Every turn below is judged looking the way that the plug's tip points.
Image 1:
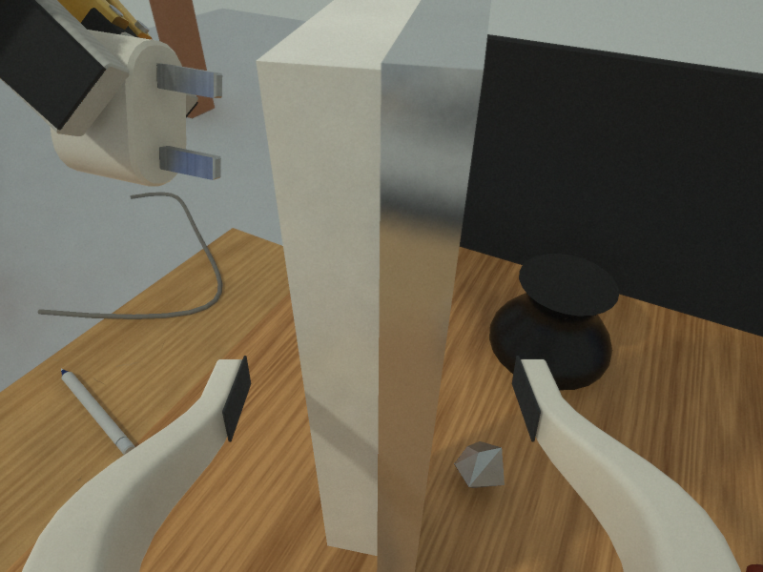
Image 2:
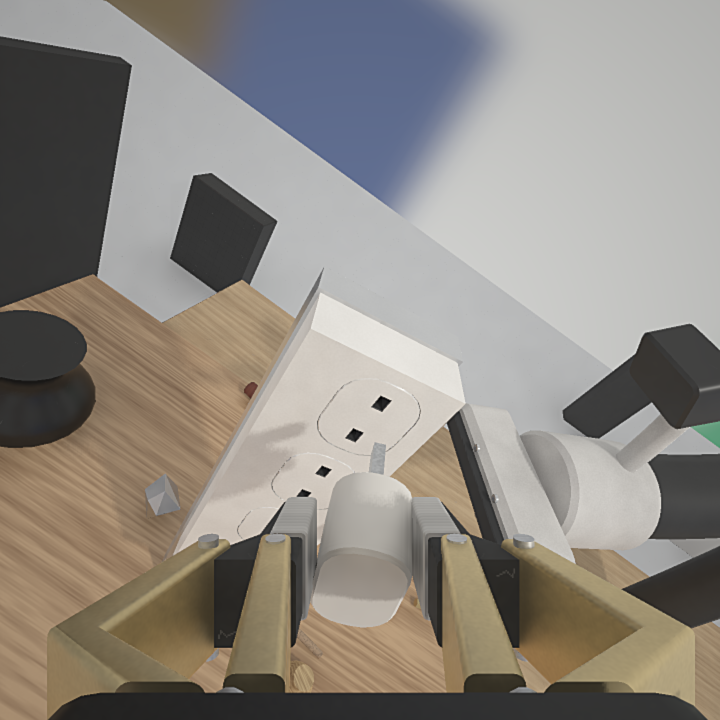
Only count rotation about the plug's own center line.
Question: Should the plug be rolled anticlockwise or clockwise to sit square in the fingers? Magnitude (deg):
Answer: 10.9° anticlockwise
